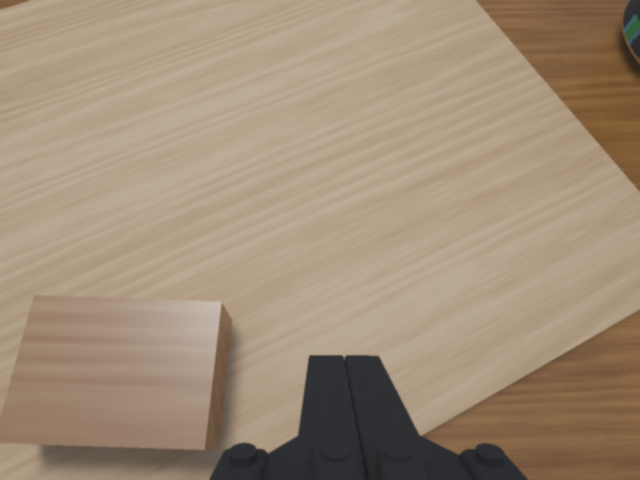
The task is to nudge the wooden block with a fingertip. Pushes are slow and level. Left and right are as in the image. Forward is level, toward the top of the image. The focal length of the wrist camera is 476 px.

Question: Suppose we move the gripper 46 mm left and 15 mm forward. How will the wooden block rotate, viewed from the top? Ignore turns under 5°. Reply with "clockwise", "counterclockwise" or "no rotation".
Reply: counterclockwise

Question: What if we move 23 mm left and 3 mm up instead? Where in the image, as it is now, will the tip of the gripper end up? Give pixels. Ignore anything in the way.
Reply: (255, 378)

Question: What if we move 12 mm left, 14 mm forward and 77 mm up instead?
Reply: (293, 203)
